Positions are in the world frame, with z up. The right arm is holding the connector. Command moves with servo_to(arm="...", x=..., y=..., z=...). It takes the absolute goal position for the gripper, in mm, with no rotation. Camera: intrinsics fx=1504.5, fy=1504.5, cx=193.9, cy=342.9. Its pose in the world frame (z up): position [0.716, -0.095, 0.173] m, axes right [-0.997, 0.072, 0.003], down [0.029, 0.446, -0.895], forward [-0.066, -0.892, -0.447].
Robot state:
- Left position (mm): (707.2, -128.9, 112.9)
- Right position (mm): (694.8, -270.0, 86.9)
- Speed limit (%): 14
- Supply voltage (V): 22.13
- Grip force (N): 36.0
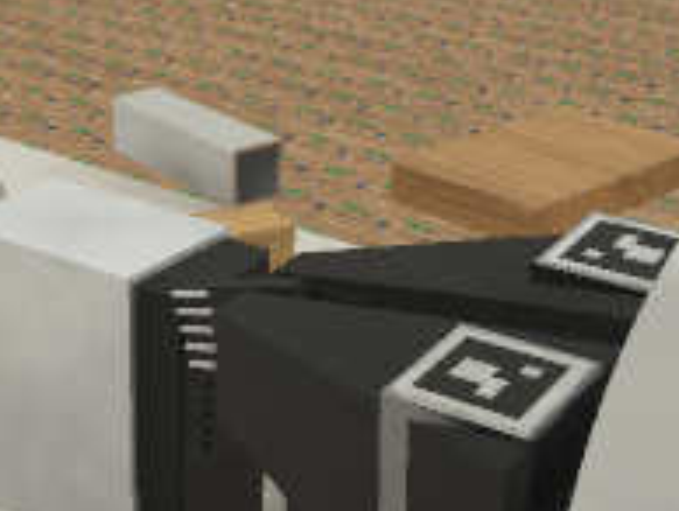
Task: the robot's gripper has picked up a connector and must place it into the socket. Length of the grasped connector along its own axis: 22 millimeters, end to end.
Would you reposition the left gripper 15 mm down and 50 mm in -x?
servo_to(arm="left", x=657.2, y=-128.9, z=97.9)
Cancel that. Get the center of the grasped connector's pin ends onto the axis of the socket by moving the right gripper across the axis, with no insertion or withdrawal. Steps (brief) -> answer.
Now at (694.8, -270.0, 86.9)
Move by (-8.9, -10.2, -21.5)
x: 694.8 - 8.9 = 685.9
y: -270.0 - 10.2 = -280.2
z: 86.9 - 21.5 = 65.4
So: servo_to(arm="right", x=685.9, y=-280.2, z=65.4)
